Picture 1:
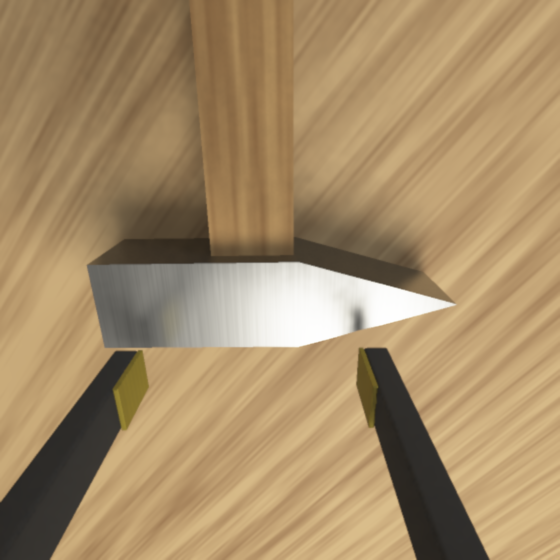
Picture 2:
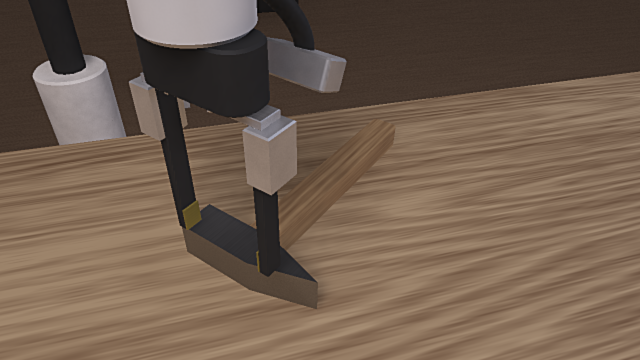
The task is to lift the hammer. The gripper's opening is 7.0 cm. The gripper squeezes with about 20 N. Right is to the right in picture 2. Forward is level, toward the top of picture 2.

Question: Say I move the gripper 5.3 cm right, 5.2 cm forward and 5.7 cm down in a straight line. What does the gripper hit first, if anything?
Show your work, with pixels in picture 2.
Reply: Path of the gripper's tip: (228, 244) to (301, 247)
Height above the table: 4.3 cm to -1.4 cm
After 1.9 cm, a finger hits the hammer at (287, 259).
Answer: The hammer
